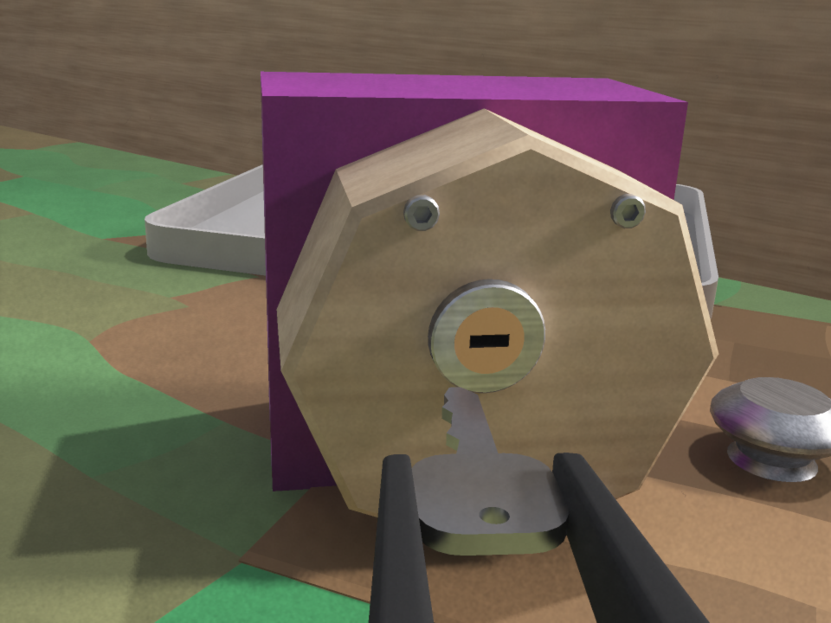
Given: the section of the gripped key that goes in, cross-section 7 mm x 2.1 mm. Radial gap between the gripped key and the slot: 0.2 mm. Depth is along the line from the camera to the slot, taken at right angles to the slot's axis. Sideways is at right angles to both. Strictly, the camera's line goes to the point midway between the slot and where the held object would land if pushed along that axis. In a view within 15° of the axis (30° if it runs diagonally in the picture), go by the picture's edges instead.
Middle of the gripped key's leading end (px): (454, 392)
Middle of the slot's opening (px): (489, 341)
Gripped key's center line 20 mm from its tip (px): (471, 448)
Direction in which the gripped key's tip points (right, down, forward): [-0.08, -0.34, 0.94]
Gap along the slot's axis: 6.8 mm
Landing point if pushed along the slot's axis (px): (446, 376)
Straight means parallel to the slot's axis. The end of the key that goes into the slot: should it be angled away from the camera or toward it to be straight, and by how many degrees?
Toward the camera, 4°
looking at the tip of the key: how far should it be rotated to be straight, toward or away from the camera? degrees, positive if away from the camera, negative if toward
-4°
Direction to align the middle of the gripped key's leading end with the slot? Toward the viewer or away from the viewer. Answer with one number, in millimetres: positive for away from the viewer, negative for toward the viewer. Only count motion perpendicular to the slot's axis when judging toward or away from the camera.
-2.1
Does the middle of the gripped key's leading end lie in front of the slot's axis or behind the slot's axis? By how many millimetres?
2.1 mm behind
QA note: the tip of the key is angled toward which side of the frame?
Right
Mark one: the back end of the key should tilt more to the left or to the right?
right
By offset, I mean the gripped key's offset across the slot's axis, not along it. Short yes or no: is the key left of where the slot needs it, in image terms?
Yes
